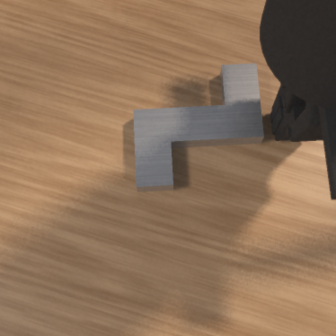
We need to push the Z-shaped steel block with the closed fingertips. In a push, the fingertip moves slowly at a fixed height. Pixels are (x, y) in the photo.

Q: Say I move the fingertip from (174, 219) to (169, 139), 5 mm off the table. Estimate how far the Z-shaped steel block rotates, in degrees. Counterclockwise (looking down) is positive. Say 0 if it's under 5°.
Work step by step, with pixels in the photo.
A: In the photo, it goes mostly up.
The center of mass is at (197, 126).
The push's line passes left of the center of mass.
Pushing up, left of the center of mass, turns it clockwise.
Answer: -24
